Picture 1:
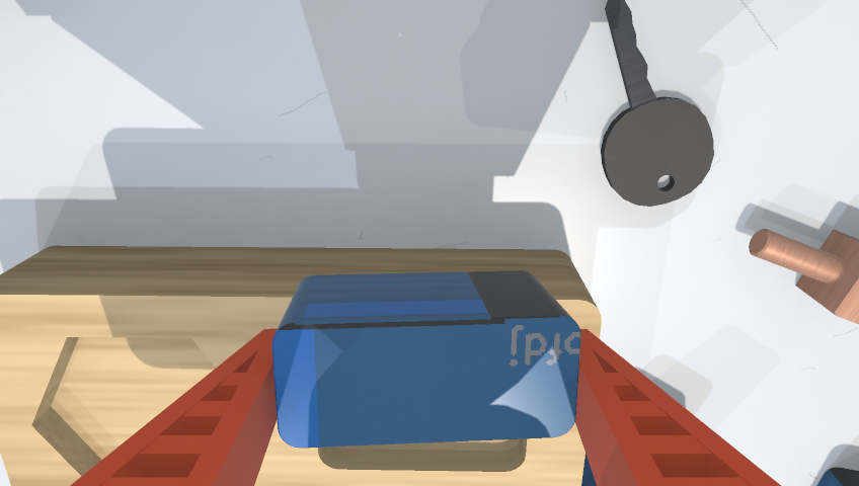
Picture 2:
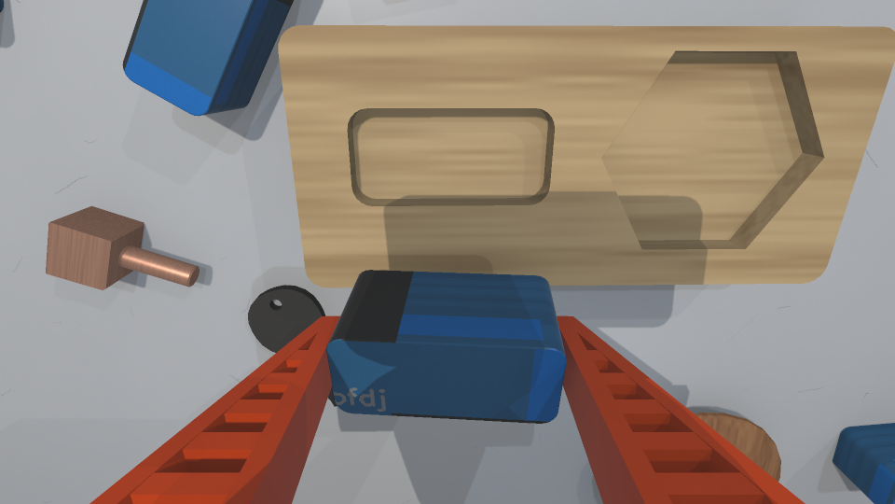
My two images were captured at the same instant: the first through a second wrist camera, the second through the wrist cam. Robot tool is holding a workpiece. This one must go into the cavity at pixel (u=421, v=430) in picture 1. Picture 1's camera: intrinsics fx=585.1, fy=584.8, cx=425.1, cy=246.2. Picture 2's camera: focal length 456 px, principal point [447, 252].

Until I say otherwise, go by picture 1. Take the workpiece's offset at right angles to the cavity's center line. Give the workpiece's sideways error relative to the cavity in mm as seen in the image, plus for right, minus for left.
-1.6 mm
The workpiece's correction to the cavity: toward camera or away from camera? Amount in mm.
Away from camera, 34.3 mm.
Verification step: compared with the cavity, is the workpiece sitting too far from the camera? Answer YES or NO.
NO
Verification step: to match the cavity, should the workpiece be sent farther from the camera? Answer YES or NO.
YES
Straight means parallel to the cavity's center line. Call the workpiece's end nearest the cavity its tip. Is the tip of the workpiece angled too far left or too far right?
Too far left
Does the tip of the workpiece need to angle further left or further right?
Further right
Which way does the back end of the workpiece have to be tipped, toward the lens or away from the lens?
Away from the lens
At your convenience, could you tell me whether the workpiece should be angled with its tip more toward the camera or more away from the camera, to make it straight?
Toward
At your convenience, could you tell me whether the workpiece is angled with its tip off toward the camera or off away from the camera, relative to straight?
Away
